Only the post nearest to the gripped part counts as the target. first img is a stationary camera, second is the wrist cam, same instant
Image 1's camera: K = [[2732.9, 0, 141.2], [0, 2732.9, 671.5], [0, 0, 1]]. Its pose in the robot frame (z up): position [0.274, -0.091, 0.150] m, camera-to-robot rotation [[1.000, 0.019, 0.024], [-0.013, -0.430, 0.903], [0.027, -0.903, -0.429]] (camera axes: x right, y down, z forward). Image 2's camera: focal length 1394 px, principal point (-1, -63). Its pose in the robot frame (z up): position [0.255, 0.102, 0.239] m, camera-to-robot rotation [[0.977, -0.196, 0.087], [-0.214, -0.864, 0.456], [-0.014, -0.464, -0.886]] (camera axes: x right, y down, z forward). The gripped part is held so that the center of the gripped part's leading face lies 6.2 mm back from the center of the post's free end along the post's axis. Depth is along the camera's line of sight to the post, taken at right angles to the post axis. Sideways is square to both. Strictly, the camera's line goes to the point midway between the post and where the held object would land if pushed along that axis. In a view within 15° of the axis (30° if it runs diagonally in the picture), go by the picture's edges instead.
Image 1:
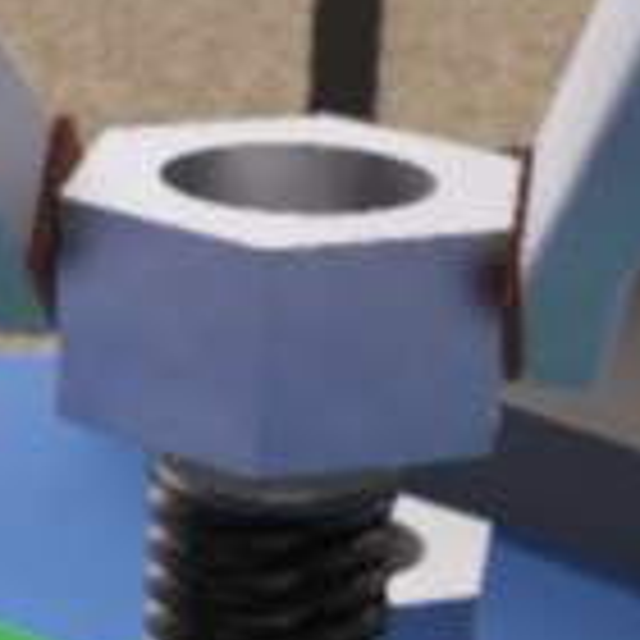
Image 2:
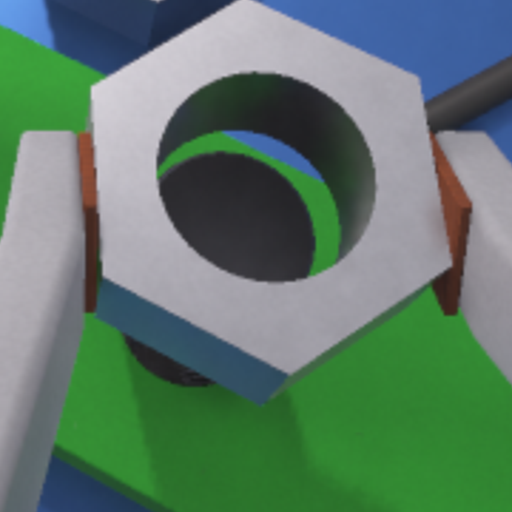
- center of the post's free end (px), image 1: (275, 456)
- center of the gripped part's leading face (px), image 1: (286, 396)
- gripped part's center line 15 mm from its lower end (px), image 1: (294, 236)
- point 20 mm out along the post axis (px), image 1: (285, 247)
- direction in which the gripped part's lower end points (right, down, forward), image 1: [-0.03, 0.90, 0.43]
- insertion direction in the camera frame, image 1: [-0.03, 0.90, 0.43]
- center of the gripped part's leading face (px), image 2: (240, 224)
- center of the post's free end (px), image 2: (227, 233)
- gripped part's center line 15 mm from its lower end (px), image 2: (258, 187)
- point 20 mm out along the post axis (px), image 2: (249, 187)
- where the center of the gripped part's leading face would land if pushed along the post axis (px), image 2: (234, 237)
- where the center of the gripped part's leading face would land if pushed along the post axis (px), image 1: (283, 459)
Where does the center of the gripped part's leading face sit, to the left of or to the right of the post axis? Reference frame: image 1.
right
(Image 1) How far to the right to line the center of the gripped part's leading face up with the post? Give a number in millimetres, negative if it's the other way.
-0.8
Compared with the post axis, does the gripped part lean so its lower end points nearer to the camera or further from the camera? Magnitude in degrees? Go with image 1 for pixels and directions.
0 deg
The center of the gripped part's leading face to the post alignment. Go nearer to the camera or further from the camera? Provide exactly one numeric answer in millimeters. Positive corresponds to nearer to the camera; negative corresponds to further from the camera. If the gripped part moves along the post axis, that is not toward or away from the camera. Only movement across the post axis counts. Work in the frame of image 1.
-0.6
